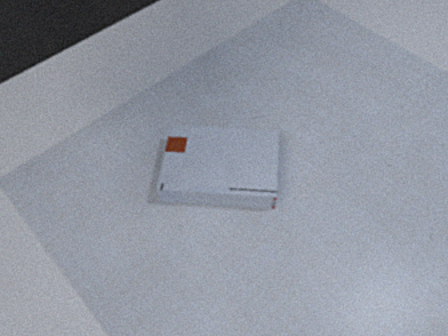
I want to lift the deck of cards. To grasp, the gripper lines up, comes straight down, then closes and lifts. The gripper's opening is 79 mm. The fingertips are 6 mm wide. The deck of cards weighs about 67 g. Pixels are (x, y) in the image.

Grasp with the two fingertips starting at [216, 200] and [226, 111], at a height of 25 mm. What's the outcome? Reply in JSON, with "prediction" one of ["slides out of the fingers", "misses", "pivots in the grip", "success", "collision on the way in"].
{"prediction": "misses"}
